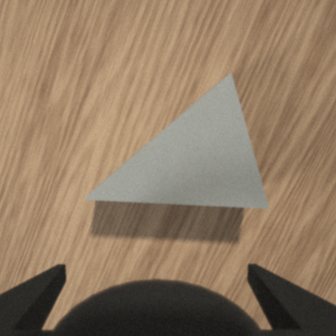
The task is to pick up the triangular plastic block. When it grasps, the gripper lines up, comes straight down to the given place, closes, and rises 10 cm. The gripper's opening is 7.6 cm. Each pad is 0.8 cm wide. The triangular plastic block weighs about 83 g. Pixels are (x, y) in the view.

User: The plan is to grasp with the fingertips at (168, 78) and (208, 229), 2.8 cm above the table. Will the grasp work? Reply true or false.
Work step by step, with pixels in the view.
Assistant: Way in: clear.
The fingers overlap it by 0.5 cm from their tips.
Width at the pads: 4.6 cm
Once gripped, the pads press on it about 20° from head-on.
Weight: about 83 g
Center of mass: (189, 158), 0.1 cm horizontally from the middle of where it's gripped
The pads can hold that.
Answer: true
